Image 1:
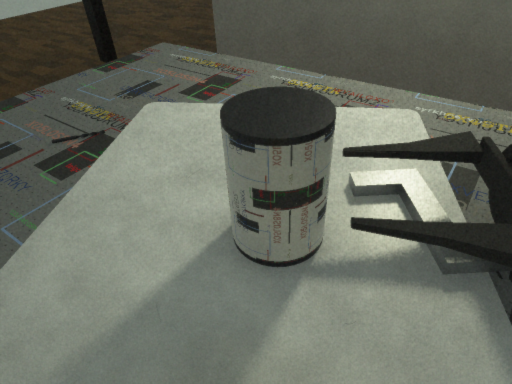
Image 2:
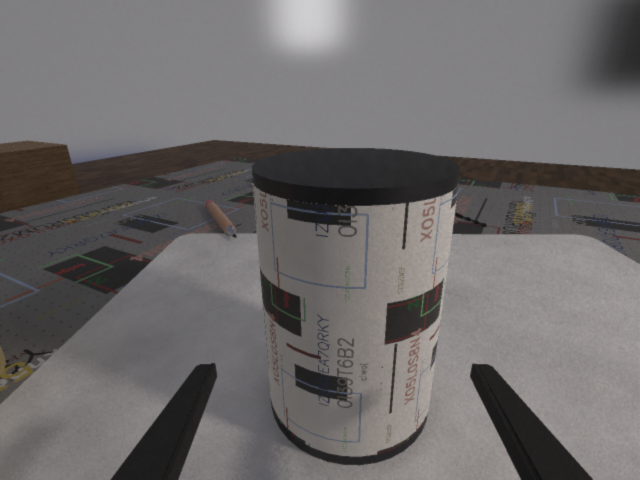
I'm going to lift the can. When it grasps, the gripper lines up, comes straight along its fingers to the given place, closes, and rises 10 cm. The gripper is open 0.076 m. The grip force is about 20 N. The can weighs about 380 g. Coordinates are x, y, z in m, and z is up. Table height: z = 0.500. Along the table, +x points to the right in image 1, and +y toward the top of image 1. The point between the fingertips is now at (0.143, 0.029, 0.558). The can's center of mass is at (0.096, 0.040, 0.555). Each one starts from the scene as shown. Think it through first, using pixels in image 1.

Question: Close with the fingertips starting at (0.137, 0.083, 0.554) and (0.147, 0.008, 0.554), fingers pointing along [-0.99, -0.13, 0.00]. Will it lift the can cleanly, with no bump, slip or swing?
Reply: Open fingertips: (325, 146) and (357, 205)
Their height above the table: 0.054 m
Way in: clear.
Between the pads: nothing. They close 0.010 m short of it.
Answer: No

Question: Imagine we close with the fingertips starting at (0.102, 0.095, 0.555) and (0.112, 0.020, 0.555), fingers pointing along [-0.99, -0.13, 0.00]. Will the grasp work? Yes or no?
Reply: Open fingertips: (282, 140) and (303, 195)
Their height above the table: 0.055 m
Way in: a finger hits the can at (324, 191).
Answer: No
